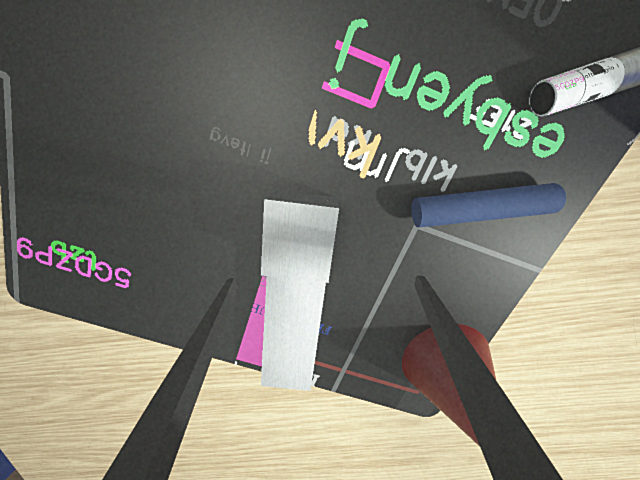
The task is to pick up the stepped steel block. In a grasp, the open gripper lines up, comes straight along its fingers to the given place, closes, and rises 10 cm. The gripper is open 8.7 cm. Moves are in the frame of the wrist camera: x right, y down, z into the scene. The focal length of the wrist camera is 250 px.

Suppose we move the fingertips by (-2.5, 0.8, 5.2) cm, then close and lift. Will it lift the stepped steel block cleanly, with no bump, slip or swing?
Yes

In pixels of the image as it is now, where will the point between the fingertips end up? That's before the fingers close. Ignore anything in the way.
(288, 280)

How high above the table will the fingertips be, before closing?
1.0 cm

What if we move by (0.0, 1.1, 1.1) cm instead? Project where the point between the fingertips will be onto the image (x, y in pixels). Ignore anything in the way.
(325, 299)

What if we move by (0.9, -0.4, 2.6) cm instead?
(340, 267)

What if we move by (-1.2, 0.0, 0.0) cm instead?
(301, 281)

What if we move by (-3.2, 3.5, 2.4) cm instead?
(268, 335)

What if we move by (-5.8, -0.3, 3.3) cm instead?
(230, 268)

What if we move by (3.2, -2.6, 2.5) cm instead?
(379, 230)

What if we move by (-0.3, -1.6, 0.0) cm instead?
(319, 247)
